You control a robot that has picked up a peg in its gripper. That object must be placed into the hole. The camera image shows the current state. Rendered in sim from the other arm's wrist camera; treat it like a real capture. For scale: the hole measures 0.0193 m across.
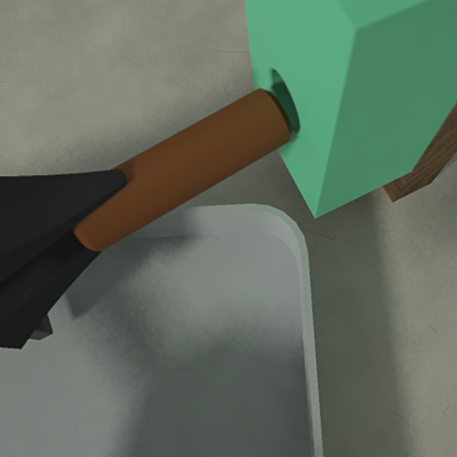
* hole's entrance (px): (284, 100)
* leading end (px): (279, 112)
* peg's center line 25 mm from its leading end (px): (206, 153)
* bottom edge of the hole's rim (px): (297, 131)
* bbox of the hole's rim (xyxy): [269, 69, 299, 130]
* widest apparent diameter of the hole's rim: 66 px
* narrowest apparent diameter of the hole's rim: 15 px
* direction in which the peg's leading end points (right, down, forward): [0.84, -0.50, 0.21]
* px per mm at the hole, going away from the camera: 0.8
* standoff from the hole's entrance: 2.1 mm
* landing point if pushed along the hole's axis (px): (285, 109)

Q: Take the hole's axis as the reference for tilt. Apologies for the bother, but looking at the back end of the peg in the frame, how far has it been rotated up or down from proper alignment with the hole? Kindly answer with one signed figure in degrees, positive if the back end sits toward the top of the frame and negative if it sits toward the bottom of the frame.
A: -6°

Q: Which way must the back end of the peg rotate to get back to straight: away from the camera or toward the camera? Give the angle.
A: Away from the camera, 2°

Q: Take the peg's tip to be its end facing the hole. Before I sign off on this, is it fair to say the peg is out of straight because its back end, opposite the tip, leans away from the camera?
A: No

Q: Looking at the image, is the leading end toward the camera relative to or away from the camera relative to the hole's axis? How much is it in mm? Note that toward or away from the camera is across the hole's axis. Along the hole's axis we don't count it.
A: away, 2.9 mm

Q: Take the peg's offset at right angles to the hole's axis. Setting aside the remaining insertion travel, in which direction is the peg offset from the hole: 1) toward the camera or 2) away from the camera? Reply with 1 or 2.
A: 2
